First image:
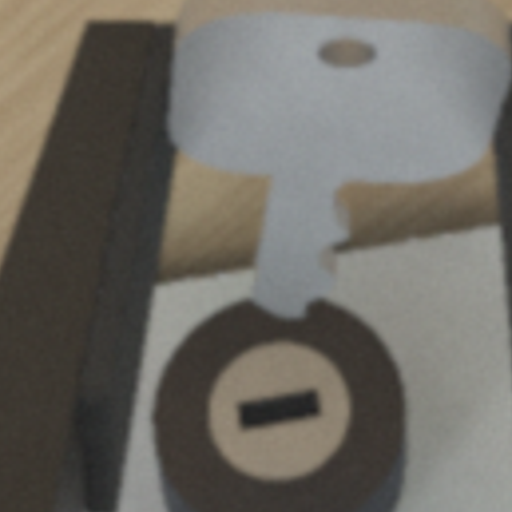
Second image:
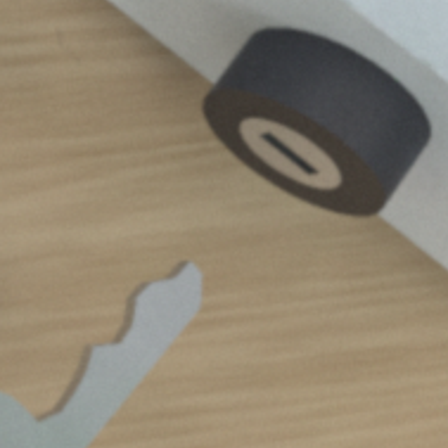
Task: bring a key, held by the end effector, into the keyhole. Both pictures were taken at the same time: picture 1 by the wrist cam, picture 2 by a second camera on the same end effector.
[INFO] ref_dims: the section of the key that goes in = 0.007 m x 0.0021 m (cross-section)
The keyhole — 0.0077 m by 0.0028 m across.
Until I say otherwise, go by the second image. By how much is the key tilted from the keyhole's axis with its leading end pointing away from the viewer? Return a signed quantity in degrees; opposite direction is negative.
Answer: 9
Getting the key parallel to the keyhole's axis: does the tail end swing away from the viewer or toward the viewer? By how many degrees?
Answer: 9° away
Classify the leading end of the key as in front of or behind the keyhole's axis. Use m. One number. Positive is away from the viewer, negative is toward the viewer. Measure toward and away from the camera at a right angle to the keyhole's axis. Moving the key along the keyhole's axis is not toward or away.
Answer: -0.001
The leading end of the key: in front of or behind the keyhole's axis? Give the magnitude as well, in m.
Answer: 0.001 m in front
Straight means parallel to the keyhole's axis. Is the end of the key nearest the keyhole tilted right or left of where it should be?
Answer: right
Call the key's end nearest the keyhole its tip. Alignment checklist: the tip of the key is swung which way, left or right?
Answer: right
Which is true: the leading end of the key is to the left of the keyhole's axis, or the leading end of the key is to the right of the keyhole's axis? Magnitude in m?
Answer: 0.001 m left
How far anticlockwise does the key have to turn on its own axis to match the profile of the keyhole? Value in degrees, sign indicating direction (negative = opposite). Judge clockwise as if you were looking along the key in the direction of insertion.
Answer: 11
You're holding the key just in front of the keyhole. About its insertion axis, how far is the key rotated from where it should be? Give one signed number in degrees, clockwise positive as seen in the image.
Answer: +11°
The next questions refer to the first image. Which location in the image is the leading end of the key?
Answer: (290, 304)
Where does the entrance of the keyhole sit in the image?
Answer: (279, 409)
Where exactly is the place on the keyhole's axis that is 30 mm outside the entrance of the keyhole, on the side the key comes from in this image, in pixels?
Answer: (266, 236)
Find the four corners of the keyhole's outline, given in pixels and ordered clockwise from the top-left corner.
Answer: (236, 403), (317, 387), (322, 416), (240, 432)
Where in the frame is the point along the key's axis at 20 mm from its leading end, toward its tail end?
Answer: (312, 201)
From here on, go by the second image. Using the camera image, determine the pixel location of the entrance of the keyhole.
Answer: (289, 153)
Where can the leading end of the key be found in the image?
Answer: (190, 267)
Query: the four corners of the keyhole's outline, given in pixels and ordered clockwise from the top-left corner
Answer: (258, 134), (269, 131), (321, 172), (309, 175)
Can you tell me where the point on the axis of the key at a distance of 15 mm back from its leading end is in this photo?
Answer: (113, 359)
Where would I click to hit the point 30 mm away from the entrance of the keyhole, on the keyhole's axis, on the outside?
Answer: (148, 349)
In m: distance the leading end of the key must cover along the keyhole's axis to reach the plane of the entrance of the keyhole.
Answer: 0.019 m
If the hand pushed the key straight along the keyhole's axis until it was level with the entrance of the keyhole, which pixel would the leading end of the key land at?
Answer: (280, 144)
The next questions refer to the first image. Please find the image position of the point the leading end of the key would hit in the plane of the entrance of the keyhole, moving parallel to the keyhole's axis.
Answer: (297, 410)
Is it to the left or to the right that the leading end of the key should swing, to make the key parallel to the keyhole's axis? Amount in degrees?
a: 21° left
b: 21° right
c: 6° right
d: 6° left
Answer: c
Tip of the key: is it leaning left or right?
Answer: Left.
